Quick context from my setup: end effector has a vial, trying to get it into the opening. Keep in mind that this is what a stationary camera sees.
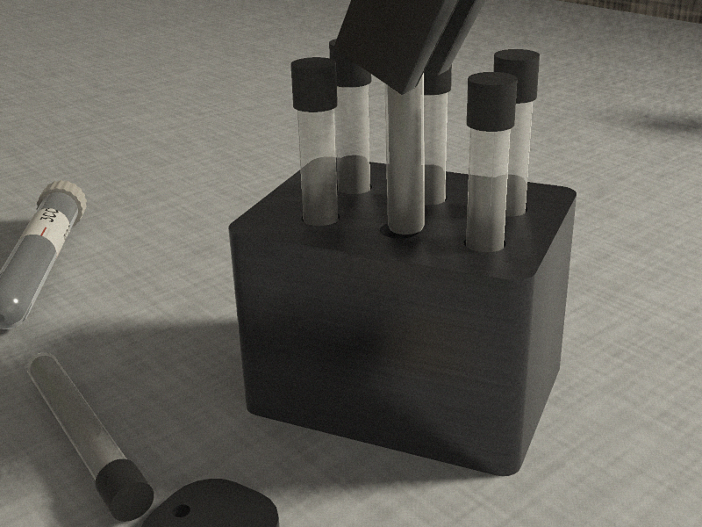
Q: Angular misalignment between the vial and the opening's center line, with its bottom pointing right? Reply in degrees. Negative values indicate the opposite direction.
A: 1

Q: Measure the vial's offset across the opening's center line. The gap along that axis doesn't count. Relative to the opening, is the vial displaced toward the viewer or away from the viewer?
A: Toward the viewer

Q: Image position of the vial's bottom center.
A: x=406, y=227

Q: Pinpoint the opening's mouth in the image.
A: x=399, y=229

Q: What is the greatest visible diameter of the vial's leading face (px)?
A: 33

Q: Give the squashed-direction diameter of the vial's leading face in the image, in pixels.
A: 13

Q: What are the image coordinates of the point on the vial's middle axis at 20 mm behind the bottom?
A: x=404, y=144

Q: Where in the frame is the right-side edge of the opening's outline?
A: x=420, y=229

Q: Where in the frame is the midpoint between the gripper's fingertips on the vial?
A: x=393, y=58

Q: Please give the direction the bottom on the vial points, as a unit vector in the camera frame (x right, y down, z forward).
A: [0.04, 0.90, 0.44]

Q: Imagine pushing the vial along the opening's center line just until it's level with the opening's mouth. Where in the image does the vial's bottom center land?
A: x=406, y=233

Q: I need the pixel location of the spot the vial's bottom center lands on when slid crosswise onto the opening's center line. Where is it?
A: x=399, y=223
